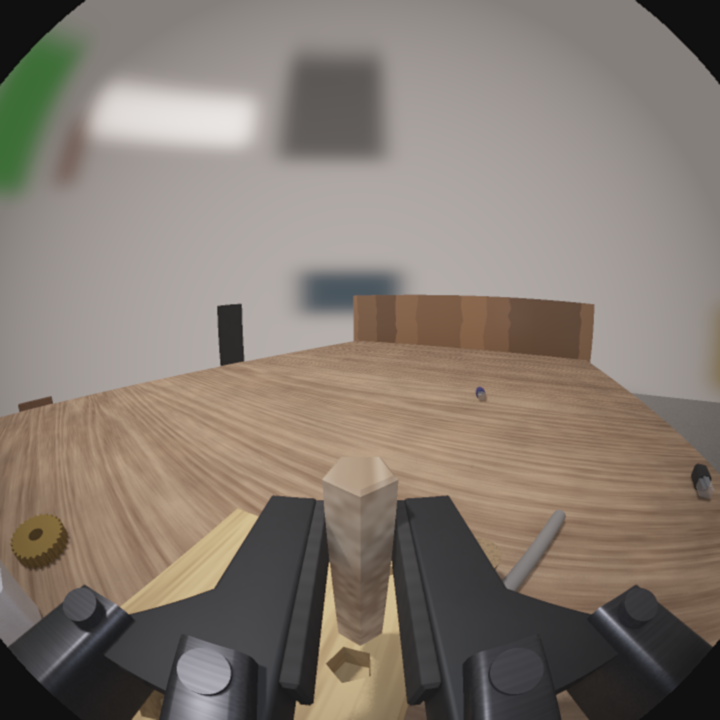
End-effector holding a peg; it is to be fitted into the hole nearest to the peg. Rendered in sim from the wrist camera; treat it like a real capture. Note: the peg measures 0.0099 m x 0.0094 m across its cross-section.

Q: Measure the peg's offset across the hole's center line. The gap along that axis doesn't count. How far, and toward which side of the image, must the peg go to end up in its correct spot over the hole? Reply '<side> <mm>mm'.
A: left 2.7mm
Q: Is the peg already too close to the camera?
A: No
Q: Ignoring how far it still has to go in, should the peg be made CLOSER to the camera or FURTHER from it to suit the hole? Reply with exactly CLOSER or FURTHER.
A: CLOSER
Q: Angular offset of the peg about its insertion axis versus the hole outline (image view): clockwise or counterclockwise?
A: counterclockwise
